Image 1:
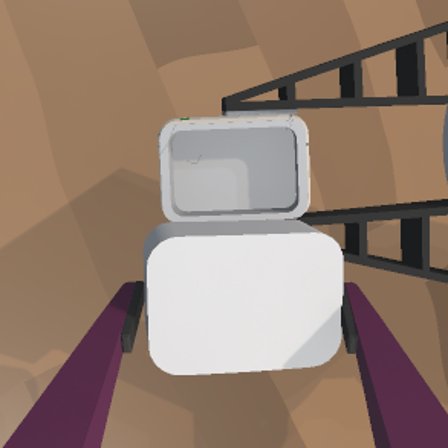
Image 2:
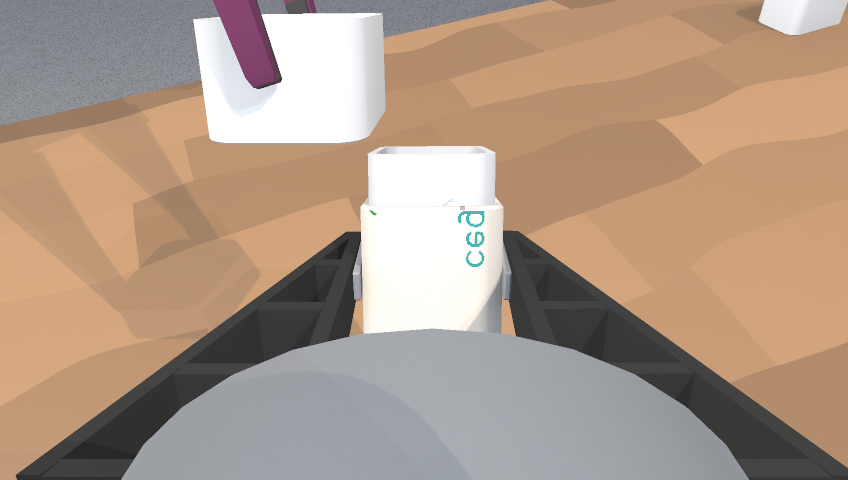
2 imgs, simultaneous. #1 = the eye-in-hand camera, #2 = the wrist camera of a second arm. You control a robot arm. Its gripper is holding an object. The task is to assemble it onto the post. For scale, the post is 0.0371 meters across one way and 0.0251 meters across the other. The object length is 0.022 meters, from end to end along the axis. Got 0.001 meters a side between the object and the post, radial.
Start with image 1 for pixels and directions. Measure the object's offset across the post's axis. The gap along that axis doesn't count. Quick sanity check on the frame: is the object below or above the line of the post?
Below

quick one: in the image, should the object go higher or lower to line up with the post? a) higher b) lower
a

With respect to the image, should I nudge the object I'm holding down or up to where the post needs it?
up

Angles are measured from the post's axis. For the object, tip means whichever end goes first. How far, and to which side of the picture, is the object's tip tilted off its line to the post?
10° to the left

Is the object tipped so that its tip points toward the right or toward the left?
Its tip points toward the left.

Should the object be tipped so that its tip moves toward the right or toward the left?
Its tip should move toward the right.

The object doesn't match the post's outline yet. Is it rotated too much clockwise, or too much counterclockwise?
It's rotated too much clockwise.

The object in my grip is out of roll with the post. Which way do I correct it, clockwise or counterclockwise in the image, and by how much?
Counterclockwise, by 2°.

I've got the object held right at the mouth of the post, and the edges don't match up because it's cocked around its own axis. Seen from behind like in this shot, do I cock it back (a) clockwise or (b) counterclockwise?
b
